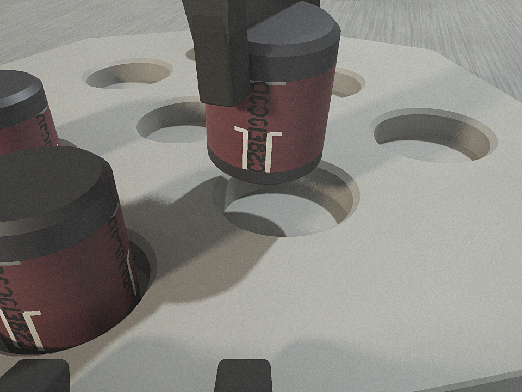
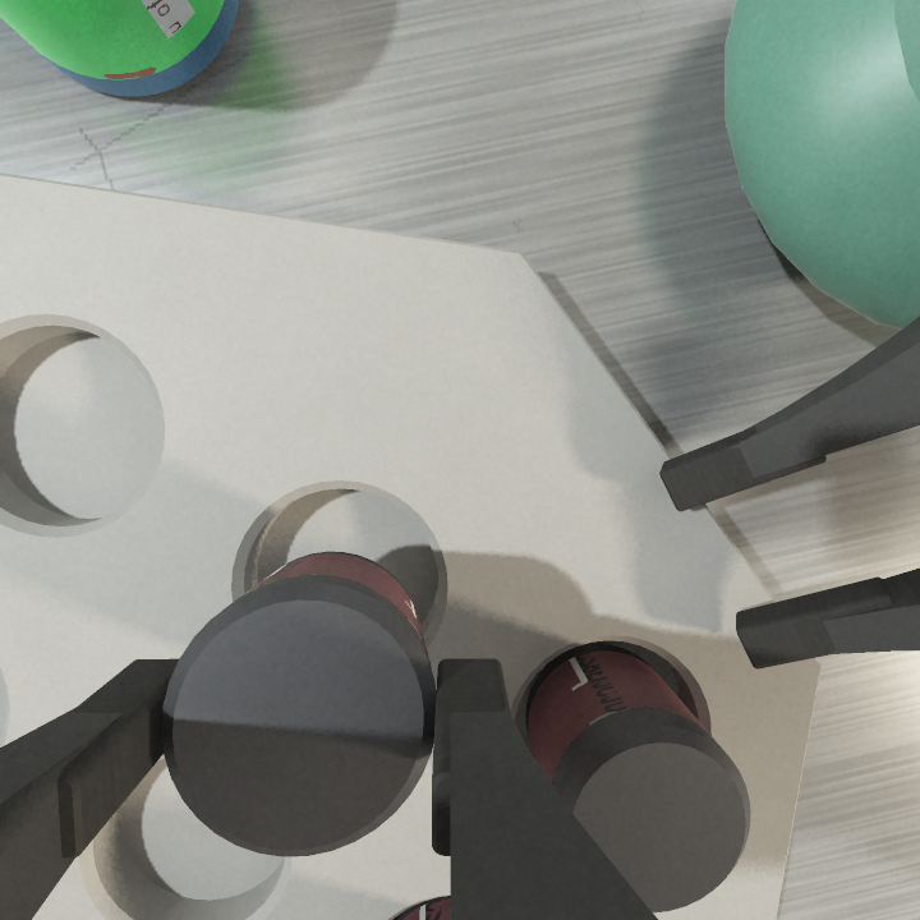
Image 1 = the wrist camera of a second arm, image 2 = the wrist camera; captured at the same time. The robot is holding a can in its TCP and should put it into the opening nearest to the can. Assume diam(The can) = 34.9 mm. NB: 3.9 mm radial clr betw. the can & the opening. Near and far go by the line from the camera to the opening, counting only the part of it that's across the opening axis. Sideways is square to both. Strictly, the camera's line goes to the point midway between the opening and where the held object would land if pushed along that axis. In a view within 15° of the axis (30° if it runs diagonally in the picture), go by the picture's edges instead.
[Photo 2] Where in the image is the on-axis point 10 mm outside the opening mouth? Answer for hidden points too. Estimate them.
(332, 601)
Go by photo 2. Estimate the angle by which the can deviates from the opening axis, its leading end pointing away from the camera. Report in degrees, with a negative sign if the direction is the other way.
8
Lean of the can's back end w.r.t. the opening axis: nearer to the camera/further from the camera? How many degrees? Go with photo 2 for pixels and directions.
Nearer, 8°
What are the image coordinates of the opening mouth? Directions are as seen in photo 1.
(285, 190)
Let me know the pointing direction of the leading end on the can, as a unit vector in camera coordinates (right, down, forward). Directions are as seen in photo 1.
[-0.04, 0.75, 0.66]
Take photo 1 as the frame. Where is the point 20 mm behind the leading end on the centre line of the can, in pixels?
(267, 94)
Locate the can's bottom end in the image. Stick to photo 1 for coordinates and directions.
(264, 152)
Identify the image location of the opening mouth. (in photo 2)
(340, 587)
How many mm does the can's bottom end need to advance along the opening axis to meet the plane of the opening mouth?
12.3 mm
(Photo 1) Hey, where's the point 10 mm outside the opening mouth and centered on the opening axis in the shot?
(285, 163)
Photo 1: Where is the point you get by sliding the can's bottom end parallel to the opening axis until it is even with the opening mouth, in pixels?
(265, 186)
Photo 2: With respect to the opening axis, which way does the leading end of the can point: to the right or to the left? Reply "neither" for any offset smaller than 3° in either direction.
neither
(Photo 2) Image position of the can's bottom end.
(331, 639)
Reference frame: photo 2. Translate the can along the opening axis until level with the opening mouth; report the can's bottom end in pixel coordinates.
(341, 618)
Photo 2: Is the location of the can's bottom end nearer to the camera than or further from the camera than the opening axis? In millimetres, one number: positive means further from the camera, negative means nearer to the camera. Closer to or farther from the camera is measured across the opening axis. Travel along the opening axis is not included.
5.9
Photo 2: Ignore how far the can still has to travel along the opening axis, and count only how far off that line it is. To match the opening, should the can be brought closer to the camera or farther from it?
Closer
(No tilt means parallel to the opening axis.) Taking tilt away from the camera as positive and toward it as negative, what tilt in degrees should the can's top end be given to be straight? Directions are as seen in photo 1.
+8°
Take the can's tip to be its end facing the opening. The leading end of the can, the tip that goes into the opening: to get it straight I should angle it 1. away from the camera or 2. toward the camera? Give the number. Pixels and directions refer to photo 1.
2
